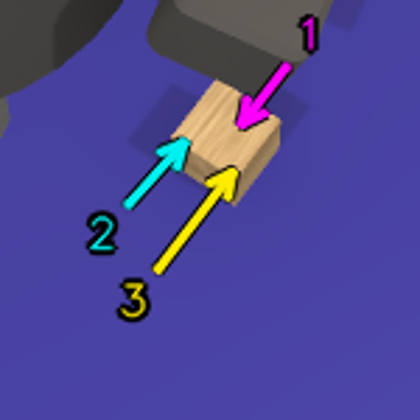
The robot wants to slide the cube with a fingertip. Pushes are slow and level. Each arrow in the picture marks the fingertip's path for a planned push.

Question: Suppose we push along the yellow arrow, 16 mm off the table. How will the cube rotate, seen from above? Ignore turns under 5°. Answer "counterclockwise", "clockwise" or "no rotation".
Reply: counterclockwise
